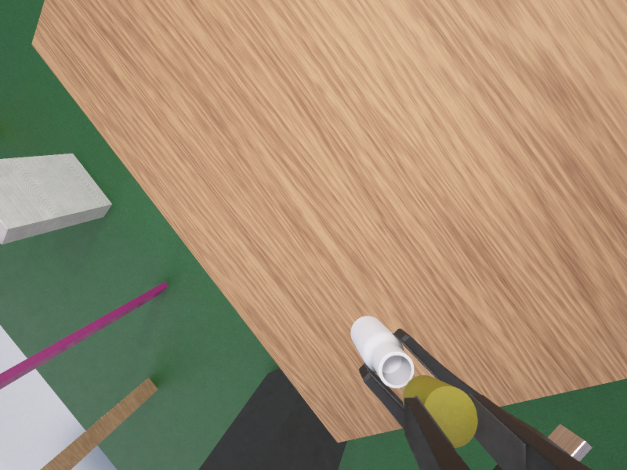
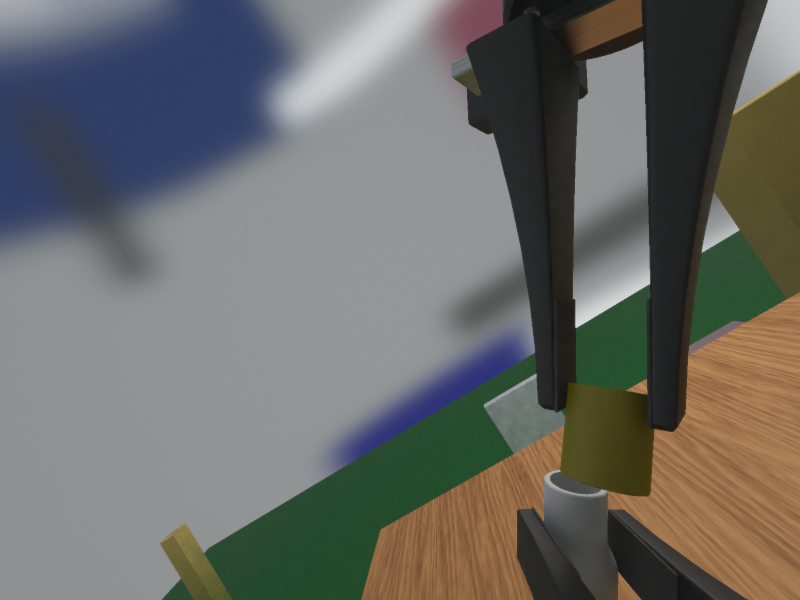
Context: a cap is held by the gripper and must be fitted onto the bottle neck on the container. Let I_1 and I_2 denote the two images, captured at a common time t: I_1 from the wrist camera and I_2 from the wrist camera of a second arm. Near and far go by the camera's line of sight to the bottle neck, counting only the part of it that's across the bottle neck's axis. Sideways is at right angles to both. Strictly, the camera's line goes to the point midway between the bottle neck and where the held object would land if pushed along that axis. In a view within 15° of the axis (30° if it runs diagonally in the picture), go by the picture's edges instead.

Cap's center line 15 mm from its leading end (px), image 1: [438, 408]
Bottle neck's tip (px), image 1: [396, 370]
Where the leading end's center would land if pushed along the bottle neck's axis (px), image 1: [418, 392]
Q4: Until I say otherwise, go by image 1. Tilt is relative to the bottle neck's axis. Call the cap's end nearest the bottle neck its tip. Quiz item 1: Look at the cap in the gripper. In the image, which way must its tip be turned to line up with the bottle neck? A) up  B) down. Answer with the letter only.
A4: A
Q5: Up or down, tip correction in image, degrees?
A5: Up 13.3°
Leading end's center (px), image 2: [602, 481]
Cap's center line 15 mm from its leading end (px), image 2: [607, 429]
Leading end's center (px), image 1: [425, 399]
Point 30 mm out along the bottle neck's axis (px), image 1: [418, 398]
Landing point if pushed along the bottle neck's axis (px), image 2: [602, 509]
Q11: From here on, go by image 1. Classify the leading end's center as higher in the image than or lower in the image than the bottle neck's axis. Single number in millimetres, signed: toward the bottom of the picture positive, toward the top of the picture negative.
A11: 12.0
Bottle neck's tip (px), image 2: [575, 482]
